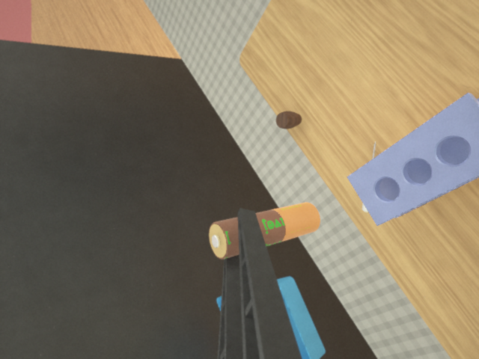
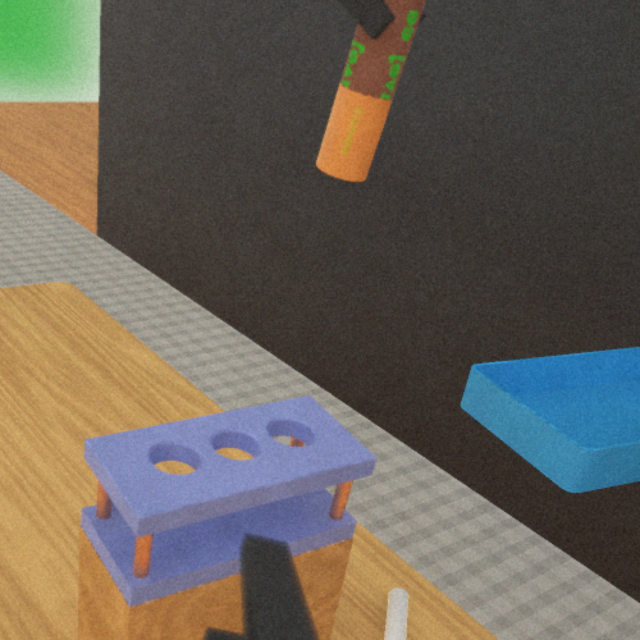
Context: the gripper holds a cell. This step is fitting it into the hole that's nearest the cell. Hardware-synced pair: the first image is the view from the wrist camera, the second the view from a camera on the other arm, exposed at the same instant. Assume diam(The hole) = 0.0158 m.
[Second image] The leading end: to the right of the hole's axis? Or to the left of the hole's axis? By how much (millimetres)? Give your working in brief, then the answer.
Leading end at [340, 172], hole at [292, 431]
Gap along the axis ≈ 85.4 mm
Pushed straight in, it lands at [284, 427]
Its miss has a component of 8.5 px to the left
Scale that way ≈ 2.98 px/mm
Offset = 8.5 / 2.98 = 2.9 mm
Answer: Left, 2.9 mm
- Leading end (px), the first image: [308, 217]
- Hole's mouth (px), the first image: [386, 189]
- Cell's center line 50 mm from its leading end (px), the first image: [217, 240]
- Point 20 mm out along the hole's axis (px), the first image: [371, 194]
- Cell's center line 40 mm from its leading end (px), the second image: [391, 12]
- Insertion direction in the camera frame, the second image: [-0.15, 0.80, 0.59]
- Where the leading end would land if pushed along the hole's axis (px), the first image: [390, 192]

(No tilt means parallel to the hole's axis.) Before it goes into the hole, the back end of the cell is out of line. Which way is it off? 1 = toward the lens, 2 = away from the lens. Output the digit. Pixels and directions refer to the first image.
2
